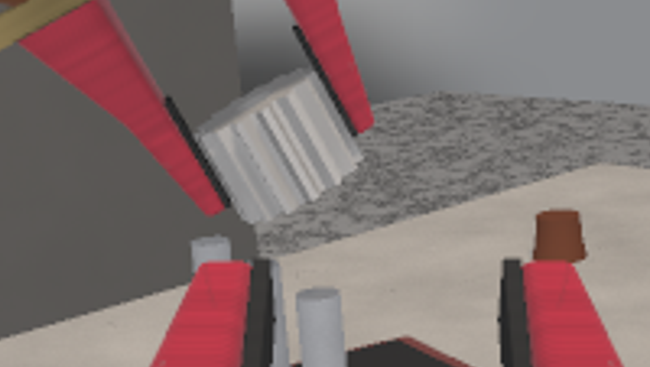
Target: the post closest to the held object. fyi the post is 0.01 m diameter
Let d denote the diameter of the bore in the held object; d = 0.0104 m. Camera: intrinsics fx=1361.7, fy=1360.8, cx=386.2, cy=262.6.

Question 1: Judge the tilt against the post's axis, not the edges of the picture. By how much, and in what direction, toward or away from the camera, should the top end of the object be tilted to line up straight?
3.0° away from the camera

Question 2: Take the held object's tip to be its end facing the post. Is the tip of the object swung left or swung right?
It's swung right.

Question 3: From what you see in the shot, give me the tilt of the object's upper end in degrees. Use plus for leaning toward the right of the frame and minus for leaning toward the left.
-23.6°

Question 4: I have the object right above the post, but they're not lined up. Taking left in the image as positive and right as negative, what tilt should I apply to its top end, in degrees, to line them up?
-23.6°
